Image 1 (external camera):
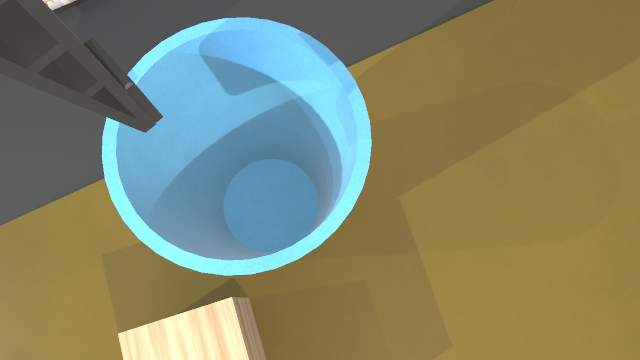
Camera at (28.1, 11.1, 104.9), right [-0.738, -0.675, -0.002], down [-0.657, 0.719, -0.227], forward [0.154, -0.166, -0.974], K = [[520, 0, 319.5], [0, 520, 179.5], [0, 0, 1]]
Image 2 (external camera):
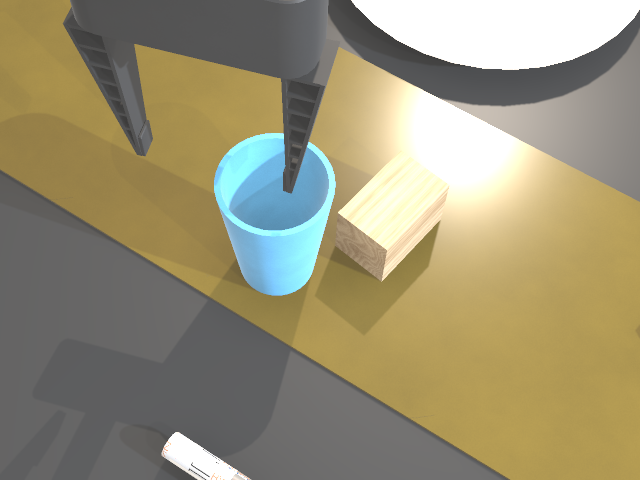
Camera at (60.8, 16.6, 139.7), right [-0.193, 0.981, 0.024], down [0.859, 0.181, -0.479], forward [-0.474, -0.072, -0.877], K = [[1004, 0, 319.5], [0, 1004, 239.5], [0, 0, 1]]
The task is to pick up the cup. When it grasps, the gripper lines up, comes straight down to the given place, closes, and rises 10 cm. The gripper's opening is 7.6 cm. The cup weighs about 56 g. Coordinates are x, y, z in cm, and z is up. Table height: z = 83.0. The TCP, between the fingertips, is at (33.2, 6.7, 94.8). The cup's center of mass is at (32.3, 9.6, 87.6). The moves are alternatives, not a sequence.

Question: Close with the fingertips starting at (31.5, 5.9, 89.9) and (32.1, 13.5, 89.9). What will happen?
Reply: It's held firmly, and lifts cleanly.

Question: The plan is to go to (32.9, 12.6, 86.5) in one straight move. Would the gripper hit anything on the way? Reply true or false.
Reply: true

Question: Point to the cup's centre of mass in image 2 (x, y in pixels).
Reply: (276, 226)

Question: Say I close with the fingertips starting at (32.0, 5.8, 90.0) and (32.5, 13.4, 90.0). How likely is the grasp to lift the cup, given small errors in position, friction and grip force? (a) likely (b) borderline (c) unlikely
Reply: a

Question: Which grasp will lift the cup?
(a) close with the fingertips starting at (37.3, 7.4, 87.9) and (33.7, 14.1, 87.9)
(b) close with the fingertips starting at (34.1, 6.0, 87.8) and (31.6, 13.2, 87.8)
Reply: (b)

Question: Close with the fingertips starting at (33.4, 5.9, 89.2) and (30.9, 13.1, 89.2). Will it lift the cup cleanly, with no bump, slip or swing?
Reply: Yes
